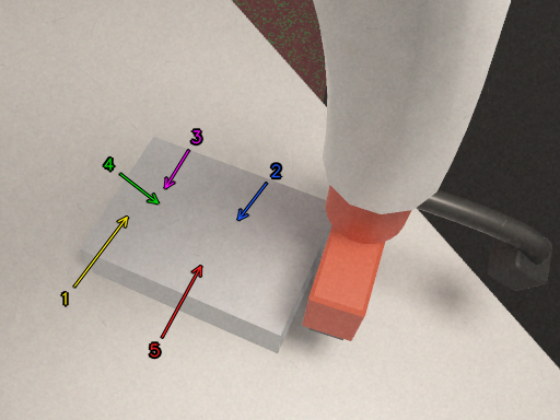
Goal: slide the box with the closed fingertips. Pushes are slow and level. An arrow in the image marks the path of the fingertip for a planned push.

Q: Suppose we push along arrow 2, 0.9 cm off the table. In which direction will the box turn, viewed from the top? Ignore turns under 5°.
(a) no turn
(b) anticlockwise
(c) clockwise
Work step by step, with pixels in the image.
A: The push goes from (266, 183) to (238, 219).
In the image, it goes mostly down.
The center of mass is at (212, 240). Projected to the push's height, it's at (213, 247).
The push's line passes through the center of mass.
Pushing down, through the center of mass, slides it with almost no turn.
Answer: a
